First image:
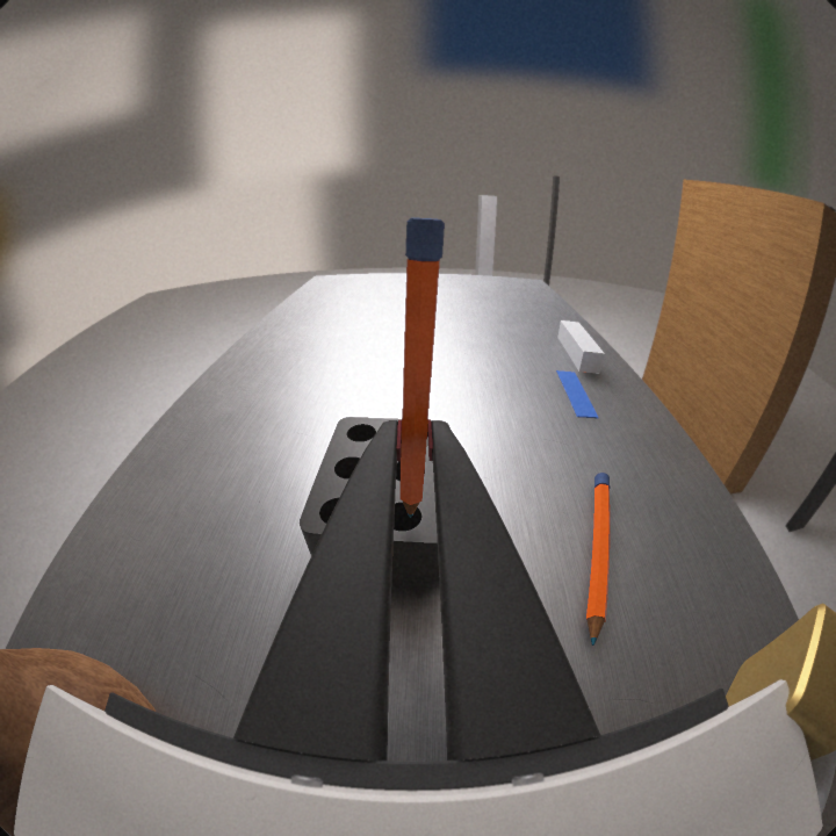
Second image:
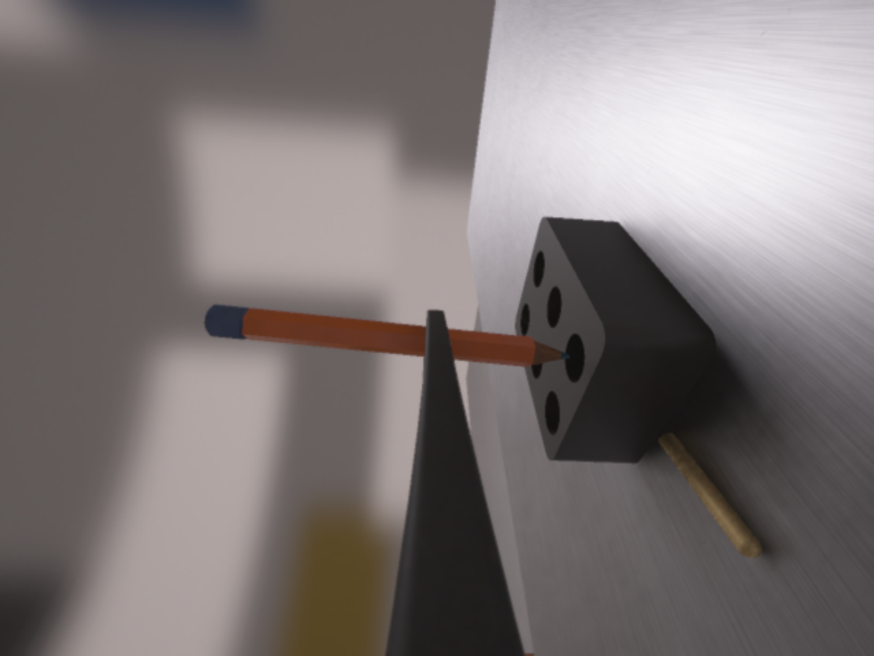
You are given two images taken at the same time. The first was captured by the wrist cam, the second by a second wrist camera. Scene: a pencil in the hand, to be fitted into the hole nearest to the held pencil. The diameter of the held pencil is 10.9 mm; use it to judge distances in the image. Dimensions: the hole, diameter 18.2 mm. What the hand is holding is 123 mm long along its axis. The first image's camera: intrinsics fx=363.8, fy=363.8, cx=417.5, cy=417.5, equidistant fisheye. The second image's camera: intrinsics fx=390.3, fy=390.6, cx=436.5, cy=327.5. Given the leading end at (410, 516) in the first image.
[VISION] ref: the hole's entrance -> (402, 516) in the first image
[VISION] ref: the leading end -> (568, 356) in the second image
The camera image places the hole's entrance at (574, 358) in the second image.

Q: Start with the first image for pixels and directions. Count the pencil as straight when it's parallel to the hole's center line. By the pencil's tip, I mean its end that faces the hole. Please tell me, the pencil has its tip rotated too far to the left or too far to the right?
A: Too far to the left.

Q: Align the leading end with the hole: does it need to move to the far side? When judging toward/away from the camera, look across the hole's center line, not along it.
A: Yes

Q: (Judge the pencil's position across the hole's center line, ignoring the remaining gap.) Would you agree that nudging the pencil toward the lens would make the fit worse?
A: Yes

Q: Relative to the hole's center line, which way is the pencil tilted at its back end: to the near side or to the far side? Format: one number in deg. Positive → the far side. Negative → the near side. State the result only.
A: 1.2
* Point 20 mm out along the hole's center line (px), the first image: (401, 486)
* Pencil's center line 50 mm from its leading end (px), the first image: (415, 427)
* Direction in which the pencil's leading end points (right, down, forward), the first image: [-0.05, 0.83, 0.55]
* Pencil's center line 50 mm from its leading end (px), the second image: (427, 341)
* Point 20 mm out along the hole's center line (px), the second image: (520, 355)
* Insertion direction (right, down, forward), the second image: [1.00, 0.05, 0.05]
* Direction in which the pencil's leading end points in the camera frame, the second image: [0.99, 0.10, 0.06]
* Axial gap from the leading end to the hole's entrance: 4 mm
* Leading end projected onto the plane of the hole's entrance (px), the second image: (580, 356)
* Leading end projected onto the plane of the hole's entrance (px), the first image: (410, 522)
